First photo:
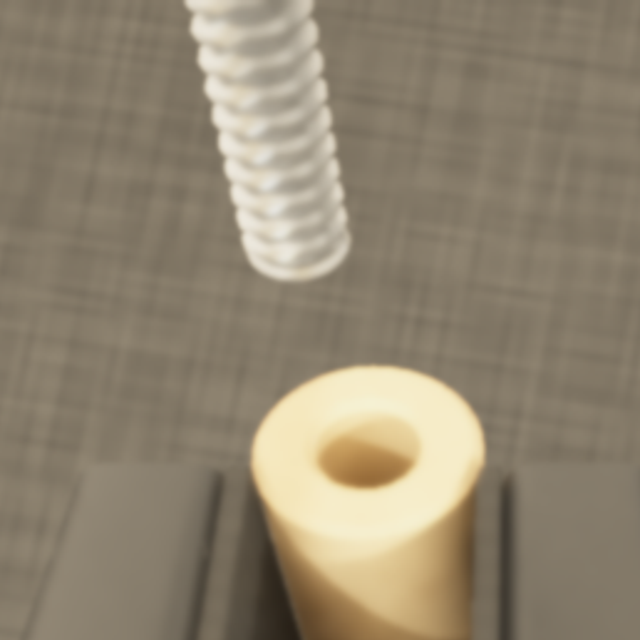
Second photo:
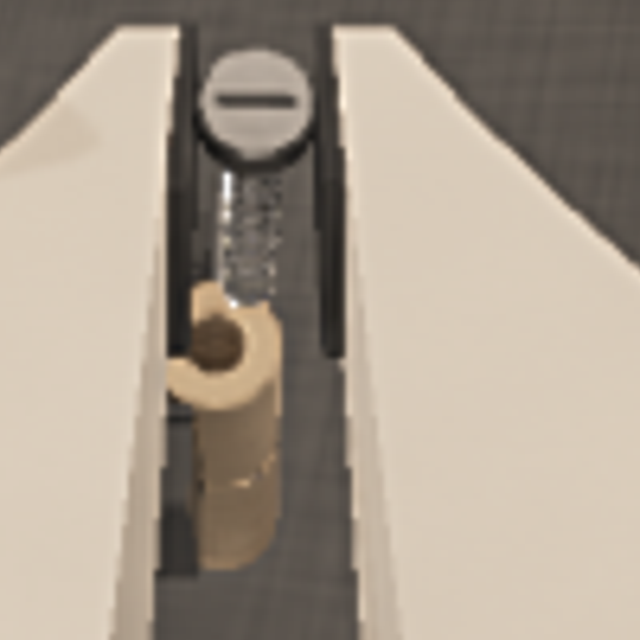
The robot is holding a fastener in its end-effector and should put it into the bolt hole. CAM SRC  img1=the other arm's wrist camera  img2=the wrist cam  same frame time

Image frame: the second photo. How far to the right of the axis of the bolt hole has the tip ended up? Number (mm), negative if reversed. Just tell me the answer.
2.4

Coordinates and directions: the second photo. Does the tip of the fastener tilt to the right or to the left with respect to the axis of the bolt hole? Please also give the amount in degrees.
1° left

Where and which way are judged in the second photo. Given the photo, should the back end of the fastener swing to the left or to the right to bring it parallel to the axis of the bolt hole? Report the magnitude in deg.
1° left

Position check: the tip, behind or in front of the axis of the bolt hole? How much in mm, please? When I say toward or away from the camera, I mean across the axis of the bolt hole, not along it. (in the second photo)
1.7 mm behind

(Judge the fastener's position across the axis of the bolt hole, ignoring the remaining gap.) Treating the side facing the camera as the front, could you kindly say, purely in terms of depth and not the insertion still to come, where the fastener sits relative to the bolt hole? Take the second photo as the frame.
Behind it
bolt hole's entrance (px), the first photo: [367, 443]
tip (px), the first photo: [299, 251]
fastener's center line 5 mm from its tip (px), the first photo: [274, 127]
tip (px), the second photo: [246, 284]
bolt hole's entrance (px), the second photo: [216, 342]
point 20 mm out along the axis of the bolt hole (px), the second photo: [211, 247]
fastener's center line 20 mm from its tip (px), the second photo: [252, 178]
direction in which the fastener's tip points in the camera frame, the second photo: [-0.02, 0.51, 0.86]
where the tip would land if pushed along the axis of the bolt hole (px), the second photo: [246, 320]
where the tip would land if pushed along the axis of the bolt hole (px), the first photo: [330, 405]

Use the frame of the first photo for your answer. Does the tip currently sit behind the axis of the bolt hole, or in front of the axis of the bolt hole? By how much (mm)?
2.6 mm behind

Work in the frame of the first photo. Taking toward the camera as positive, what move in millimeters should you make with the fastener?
2.6 mm
